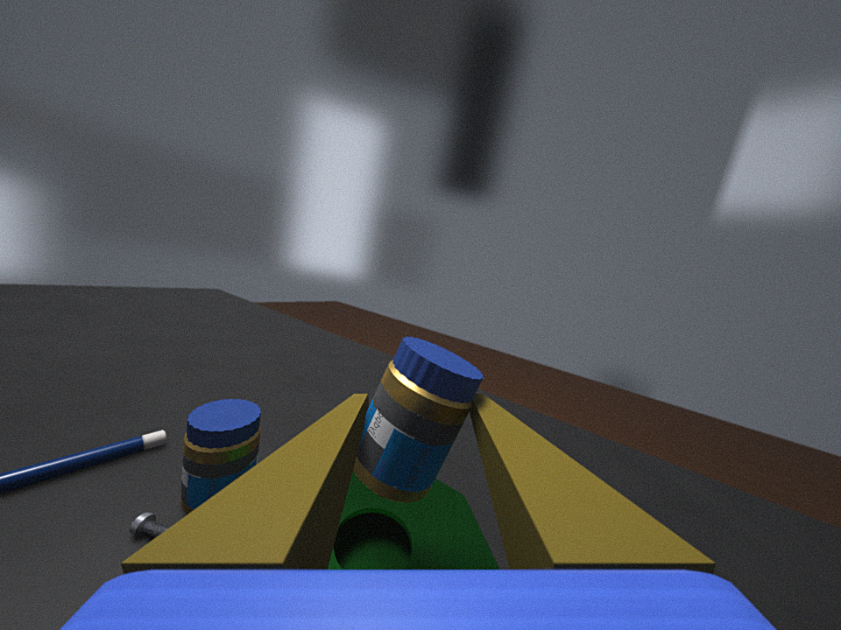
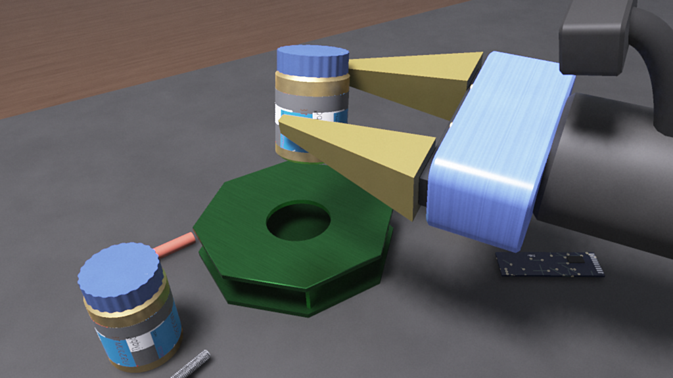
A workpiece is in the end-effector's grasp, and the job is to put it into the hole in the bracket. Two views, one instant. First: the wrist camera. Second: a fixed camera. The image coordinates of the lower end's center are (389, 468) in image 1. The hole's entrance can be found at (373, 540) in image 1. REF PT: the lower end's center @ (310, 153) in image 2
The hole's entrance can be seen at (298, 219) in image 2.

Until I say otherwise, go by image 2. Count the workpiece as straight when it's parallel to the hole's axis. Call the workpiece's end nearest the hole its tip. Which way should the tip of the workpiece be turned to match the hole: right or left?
Right
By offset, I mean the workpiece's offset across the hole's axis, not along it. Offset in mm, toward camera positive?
7.1 mm
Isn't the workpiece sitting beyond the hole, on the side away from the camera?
No
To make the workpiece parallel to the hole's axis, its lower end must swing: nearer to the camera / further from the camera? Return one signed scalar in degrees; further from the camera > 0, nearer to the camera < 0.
13
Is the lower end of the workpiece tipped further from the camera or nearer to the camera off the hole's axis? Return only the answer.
Nearer
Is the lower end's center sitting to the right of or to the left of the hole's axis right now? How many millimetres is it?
Right, 11.7 mm
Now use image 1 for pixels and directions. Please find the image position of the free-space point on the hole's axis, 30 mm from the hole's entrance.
(382, 496)
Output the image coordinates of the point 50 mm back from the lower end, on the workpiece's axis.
(430, 382)
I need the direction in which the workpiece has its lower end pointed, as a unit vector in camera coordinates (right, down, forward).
[-0.42, 0.90, 0.11]
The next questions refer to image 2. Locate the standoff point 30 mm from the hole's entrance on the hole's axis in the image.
(295, 185)
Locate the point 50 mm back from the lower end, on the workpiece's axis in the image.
(312, 74)
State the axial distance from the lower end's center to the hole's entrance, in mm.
58.9 mm
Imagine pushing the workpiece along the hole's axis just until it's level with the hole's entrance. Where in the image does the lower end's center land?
(315, 224)
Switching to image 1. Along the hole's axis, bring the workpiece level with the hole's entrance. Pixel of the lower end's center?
(370, 564)
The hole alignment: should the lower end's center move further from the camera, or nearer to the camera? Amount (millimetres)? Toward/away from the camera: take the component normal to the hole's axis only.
Further, 13.6 mm
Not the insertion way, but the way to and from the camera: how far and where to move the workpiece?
13.6 mm farther from the camera
